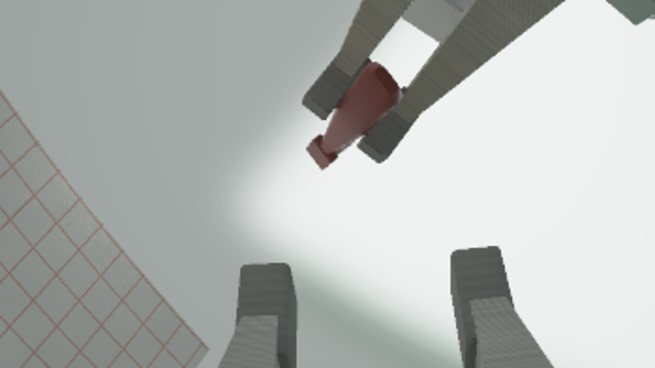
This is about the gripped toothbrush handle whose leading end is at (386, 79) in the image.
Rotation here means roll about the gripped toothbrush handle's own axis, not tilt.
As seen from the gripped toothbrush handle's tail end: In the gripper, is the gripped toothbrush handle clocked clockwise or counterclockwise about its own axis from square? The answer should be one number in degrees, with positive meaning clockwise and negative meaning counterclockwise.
-15

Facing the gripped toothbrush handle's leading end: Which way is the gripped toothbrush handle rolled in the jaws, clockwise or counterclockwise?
clockwise

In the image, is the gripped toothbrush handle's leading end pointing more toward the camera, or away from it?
toward

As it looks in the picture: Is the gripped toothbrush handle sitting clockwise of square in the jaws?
yes
